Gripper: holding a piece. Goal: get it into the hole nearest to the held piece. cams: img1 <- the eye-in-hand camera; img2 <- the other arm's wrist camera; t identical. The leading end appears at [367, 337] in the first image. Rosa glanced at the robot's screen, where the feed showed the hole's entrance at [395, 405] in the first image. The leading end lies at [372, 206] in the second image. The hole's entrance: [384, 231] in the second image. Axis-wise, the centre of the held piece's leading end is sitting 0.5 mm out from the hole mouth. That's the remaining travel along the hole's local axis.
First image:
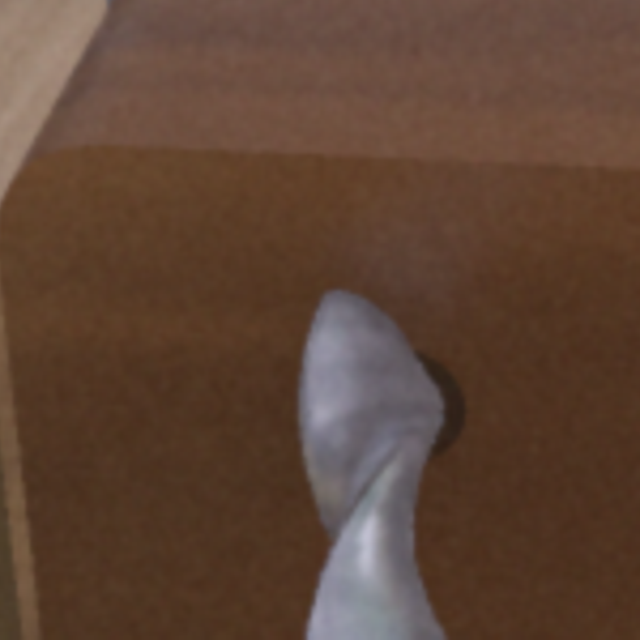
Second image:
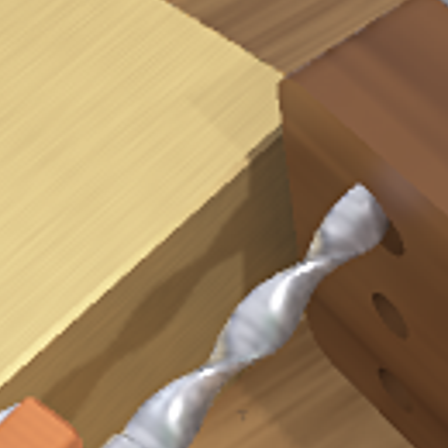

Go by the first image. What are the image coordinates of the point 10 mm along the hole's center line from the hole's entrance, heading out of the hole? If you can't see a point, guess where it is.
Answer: [349, 600]
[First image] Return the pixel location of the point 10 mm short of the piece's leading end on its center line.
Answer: [378, 533]
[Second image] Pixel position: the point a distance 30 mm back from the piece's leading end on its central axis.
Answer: [147, 445]
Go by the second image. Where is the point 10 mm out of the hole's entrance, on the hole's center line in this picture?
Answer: [299, 291]
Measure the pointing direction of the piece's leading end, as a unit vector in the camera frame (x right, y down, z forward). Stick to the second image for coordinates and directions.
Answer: [0.63, -0.61, 0.47]
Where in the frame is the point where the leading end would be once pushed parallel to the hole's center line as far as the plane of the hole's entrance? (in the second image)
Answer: [377, 203]
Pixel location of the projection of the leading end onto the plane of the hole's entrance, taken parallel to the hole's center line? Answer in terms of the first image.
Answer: [370, 328]
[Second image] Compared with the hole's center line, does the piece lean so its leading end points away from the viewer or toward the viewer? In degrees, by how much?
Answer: away, 5.0°
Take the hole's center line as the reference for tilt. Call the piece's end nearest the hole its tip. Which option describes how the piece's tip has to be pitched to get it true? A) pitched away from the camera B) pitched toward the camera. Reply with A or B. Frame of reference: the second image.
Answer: B
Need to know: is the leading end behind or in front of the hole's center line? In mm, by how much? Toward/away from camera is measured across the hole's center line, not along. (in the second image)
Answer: in front, 2.5 mm
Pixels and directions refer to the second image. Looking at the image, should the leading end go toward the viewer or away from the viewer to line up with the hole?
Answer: away
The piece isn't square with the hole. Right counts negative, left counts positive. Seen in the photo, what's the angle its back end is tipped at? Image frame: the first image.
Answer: -11.6°
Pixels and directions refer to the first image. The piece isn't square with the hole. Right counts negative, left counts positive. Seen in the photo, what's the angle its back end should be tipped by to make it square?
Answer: 11.6°
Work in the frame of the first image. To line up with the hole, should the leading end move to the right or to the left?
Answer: right
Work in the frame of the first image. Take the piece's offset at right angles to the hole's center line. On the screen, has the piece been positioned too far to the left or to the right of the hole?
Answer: It has been positioned too far to the left.
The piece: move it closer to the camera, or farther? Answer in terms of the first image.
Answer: Farther
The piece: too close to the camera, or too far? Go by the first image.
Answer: Too close
